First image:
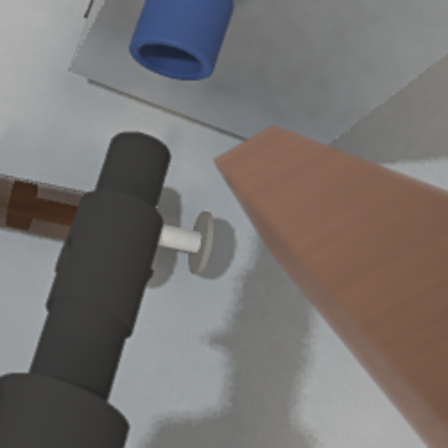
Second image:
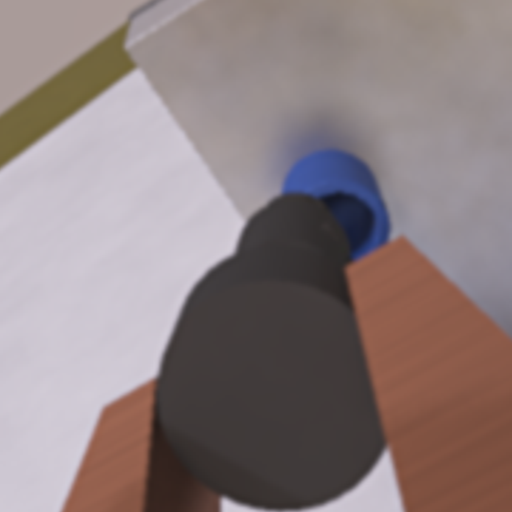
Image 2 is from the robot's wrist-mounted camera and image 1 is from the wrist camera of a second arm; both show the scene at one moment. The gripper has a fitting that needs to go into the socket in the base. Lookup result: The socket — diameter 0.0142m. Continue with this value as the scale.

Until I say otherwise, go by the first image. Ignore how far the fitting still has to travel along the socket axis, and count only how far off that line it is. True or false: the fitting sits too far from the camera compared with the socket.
False
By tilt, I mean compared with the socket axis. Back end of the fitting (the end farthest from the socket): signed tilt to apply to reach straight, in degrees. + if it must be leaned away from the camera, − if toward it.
11°
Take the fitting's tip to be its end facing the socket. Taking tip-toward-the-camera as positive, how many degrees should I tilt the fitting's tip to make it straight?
11 degrees
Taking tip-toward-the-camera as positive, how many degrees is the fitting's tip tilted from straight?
-11 degrees
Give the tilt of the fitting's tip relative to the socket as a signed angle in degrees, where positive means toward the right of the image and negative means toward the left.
-2°
